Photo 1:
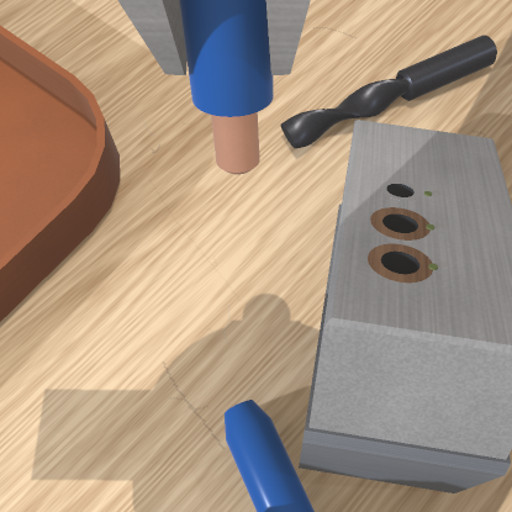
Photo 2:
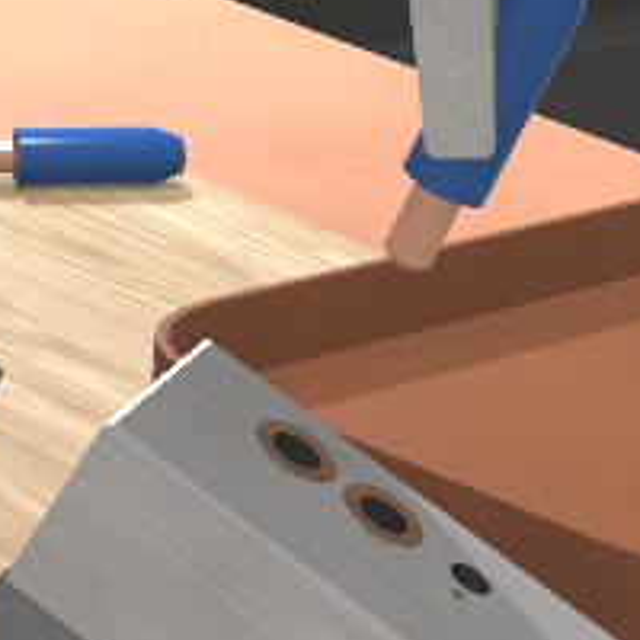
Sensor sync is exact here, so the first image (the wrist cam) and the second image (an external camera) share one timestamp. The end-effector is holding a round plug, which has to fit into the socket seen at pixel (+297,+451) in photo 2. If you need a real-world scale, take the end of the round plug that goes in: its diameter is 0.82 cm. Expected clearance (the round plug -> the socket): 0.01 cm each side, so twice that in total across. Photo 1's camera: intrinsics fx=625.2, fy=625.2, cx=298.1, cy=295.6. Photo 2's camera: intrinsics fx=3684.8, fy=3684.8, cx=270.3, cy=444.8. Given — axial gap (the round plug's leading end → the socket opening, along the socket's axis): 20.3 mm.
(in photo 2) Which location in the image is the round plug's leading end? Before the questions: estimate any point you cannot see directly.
(403, 261)
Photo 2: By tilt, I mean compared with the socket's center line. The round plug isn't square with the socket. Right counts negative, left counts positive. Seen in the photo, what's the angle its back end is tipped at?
6°
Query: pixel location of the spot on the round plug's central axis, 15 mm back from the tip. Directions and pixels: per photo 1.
(232, 91)
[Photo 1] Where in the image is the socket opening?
(400, 262)
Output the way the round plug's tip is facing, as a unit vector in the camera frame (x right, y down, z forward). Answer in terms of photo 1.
[0.00, 0.71, 0.71]
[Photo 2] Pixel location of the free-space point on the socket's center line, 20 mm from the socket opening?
(365, 349)
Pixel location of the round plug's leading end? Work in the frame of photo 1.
(238, 165)
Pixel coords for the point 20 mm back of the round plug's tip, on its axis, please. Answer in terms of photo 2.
(461, 150)
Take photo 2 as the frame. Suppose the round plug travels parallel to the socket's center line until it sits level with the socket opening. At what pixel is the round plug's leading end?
(337, 359)
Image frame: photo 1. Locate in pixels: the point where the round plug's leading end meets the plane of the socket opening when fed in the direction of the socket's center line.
(235, 254)
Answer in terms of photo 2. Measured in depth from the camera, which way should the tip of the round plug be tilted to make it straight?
Away from the camera
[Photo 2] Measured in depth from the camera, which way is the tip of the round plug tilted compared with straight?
Toward the camera
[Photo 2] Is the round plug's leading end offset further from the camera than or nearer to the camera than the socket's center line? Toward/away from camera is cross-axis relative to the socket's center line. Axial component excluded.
Further
